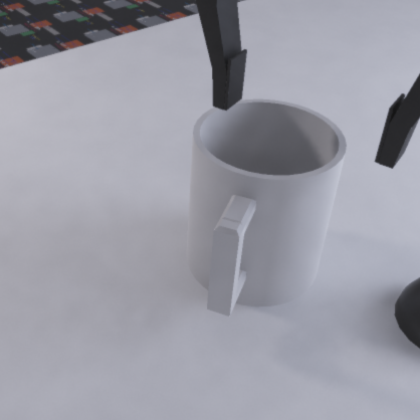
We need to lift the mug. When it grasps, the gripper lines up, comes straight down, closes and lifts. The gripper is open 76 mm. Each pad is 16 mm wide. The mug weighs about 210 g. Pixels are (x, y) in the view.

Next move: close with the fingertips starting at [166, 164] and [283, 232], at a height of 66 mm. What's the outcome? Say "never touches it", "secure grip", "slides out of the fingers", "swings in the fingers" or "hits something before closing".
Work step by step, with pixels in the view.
Way in: clear.
The fingers overlap it by 20 mm from their tips.
Width at the pads: 52 mm
Once gripped, the pads press on it head-on.
Weight: about 210 g
Center of mass: [254, 216], 29 mm horizontally from the middle of where it's gripped
The pads can hold that.
Answer: secure grip
